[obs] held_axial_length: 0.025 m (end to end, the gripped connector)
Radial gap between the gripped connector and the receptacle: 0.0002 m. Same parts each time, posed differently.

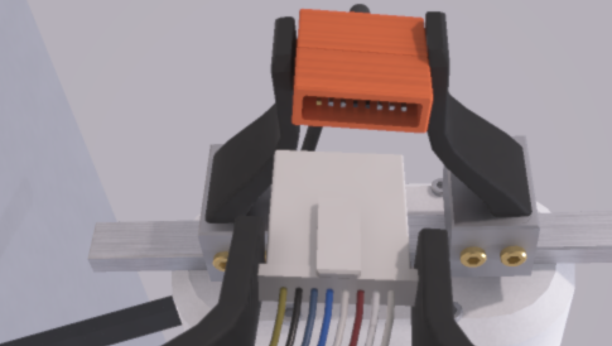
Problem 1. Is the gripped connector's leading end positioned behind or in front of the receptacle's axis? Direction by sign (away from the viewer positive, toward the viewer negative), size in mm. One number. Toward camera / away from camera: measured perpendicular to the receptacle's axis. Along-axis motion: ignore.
-2
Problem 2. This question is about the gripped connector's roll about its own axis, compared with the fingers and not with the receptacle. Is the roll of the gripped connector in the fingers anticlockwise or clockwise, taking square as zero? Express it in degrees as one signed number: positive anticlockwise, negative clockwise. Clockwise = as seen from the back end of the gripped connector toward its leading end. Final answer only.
+0.1
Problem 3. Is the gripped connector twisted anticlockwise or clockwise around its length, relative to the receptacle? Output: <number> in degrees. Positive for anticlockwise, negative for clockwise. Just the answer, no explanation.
+2.3
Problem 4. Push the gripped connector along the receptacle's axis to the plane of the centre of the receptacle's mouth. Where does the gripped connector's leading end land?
(339, 103)
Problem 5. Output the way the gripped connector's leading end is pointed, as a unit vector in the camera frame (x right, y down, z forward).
[0.01, -0.70, 0.72]
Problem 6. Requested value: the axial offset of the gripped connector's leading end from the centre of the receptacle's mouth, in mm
15

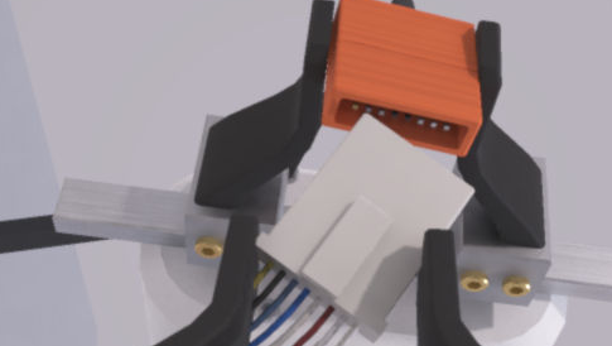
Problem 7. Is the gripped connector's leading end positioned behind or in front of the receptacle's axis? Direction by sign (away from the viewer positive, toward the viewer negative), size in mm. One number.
+1
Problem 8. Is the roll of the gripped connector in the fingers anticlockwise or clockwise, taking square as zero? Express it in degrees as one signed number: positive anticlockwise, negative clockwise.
-9.3
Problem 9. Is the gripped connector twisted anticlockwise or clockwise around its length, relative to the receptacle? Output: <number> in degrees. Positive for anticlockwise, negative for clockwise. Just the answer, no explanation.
-2.2
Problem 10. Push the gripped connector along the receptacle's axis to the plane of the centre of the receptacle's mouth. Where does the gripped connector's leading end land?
(416, 130)
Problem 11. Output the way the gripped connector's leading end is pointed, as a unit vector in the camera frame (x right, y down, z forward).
[0.57, -0.74, 0.36]
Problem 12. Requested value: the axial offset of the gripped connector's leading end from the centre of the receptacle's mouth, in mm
6
